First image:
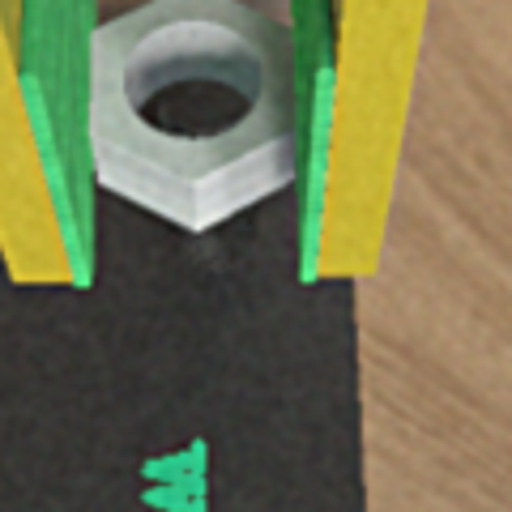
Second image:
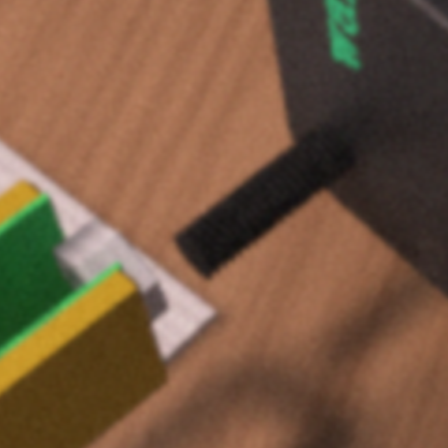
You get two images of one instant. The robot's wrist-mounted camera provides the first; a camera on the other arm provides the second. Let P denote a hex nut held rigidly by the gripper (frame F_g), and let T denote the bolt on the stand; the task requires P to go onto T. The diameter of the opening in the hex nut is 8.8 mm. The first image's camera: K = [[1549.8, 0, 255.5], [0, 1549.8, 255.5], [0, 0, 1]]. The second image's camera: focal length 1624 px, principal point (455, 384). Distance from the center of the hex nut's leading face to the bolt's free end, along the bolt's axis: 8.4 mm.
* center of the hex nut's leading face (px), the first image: (196, 133)
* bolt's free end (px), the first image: (206, 85)
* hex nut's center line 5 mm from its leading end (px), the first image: (194, 94)
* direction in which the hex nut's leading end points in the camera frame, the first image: [0.00, 0.43, 0.90]
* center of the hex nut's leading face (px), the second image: (132, 263)
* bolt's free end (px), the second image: (191, 257)
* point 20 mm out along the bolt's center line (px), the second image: (72, 349)
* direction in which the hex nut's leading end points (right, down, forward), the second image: [0.71, -0.64, 0.29]
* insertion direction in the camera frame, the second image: [0.72, -0.62, 0.32]
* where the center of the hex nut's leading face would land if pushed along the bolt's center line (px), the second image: (183, 224)
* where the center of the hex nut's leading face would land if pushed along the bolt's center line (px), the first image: (200, 188)
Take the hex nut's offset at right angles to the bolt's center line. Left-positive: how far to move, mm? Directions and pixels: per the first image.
-0.9 mm
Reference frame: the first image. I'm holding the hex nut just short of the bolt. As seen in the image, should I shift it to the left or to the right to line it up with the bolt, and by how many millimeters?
To the right, 0.9 mm
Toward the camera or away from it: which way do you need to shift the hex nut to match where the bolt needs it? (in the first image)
Away
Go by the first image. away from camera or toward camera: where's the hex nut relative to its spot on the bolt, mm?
toward camera, 8.5 mm
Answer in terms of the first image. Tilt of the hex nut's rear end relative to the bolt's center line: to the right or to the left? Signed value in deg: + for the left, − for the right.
0
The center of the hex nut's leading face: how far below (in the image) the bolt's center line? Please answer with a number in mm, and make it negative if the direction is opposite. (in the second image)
-4.0
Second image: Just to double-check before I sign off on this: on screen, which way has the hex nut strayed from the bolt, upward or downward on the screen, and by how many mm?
Upward, 4.0 mm
